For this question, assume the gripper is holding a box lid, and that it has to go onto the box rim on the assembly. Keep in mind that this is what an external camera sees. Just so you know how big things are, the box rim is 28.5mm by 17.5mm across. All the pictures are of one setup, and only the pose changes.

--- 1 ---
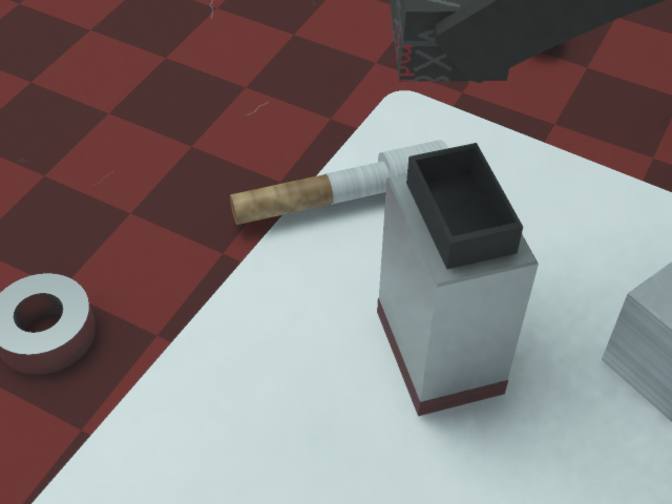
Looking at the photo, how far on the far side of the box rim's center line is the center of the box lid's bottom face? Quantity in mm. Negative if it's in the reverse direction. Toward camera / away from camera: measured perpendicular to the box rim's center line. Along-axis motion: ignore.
16.1
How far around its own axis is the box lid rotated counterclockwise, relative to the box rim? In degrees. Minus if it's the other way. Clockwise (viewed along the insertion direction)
-14
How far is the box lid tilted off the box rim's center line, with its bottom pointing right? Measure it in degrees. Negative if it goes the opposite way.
-1
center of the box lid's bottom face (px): x=444, y=30
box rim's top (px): x=464, y=190

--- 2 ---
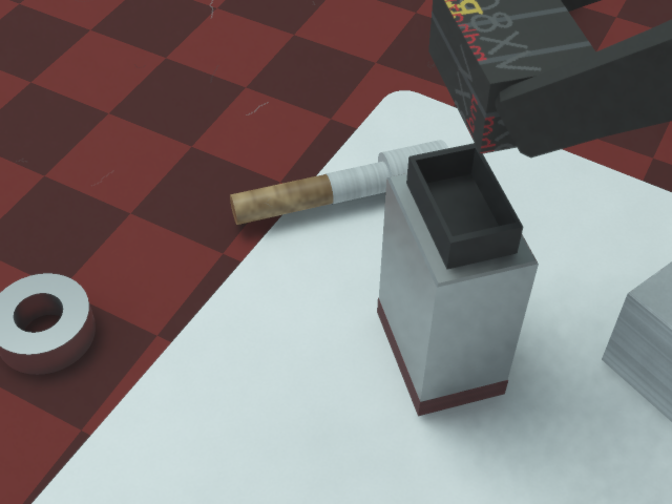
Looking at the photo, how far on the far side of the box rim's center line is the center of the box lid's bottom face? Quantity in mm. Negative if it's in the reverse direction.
2.6
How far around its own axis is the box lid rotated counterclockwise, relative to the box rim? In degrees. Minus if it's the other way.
-2
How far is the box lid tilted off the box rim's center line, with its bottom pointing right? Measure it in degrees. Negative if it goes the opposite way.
1
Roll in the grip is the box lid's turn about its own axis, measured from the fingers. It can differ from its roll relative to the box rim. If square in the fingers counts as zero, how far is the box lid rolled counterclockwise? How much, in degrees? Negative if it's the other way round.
17
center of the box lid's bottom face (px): x=503, y=92
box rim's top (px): x=464, y=190

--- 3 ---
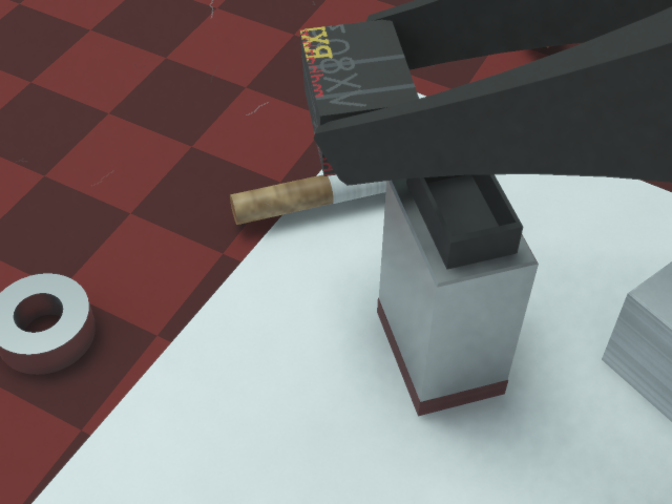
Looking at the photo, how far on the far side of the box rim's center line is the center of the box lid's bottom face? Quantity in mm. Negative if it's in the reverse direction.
17.4
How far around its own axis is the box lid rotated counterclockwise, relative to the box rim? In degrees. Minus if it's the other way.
-7
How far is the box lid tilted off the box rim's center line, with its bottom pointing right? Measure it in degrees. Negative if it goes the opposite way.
3
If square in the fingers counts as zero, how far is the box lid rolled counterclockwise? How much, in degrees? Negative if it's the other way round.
26
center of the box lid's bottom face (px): x=359, y=125
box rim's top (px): x=464, y=190

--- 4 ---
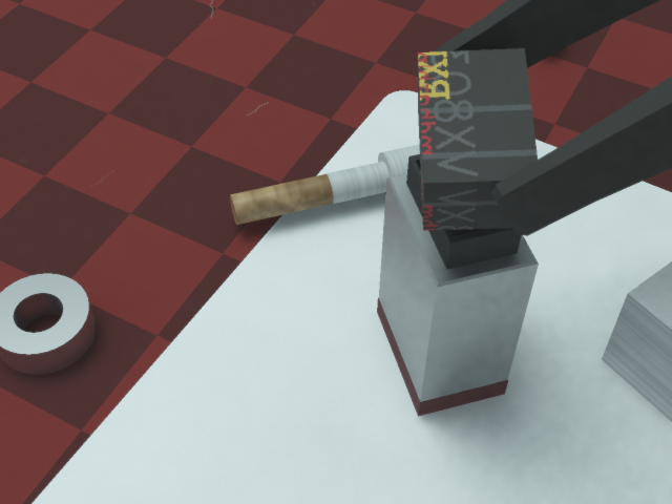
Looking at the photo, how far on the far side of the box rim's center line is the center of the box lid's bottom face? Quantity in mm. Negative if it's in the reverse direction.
-4.0
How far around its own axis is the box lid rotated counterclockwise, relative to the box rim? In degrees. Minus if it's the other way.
-17
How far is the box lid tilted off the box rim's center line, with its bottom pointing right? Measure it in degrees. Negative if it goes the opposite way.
2
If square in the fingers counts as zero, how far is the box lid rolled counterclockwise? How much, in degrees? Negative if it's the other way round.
-18
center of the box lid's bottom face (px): x=471, y=164
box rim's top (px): x=464, y=190

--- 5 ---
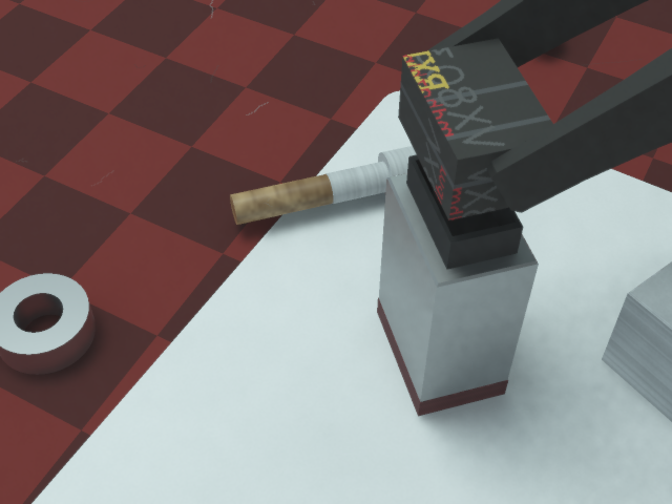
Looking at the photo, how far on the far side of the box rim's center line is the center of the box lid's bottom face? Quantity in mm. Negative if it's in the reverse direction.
0.0
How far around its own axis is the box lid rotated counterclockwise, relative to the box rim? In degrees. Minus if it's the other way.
0
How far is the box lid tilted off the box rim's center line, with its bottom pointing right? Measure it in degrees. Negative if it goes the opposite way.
0
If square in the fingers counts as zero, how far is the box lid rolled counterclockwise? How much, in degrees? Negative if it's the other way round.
0
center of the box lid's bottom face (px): x=469, y=157
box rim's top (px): x=464, y=190

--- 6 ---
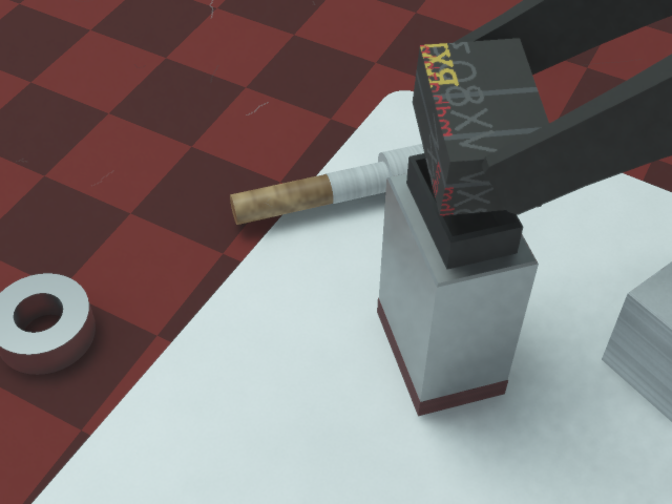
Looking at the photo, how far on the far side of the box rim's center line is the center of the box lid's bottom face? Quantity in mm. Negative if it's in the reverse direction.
2.2
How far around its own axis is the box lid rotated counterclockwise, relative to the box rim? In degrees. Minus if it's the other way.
-9
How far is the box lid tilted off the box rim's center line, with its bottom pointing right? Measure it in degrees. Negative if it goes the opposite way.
-2
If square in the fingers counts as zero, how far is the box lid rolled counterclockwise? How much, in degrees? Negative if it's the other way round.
0
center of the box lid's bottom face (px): x=473, y=153
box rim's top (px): x=464, y=190

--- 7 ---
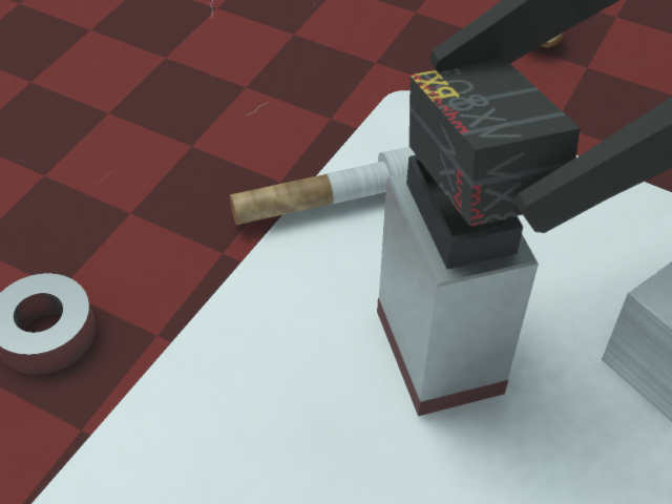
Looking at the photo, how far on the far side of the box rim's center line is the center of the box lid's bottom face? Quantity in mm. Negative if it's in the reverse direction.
-6.4
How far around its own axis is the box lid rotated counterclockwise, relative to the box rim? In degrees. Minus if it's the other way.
2
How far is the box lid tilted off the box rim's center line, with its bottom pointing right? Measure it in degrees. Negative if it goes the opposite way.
5
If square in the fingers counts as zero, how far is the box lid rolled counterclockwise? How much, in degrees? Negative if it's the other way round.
-5
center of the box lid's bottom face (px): x=485, y=174
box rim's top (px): x=464, y=190

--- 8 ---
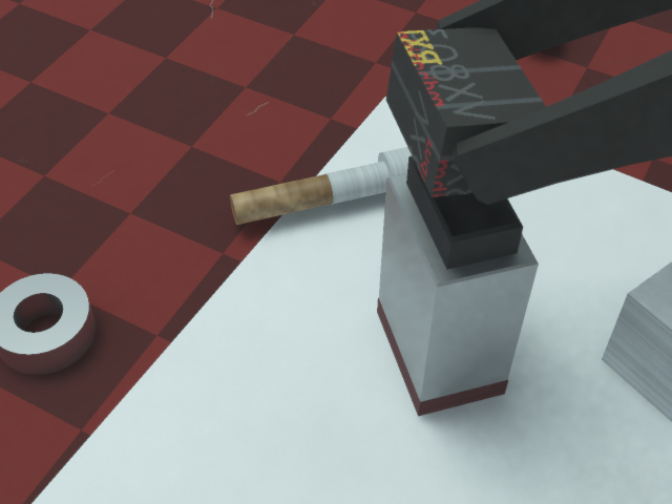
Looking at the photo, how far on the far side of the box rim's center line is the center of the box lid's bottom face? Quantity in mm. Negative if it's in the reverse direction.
-1.8
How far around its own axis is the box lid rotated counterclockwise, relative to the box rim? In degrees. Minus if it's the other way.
-2
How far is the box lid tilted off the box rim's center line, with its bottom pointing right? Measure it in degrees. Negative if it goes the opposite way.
-4
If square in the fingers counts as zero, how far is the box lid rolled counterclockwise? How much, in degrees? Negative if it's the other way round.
13
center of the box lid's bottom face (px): x=455, y=143
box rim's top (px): x=464, y=190
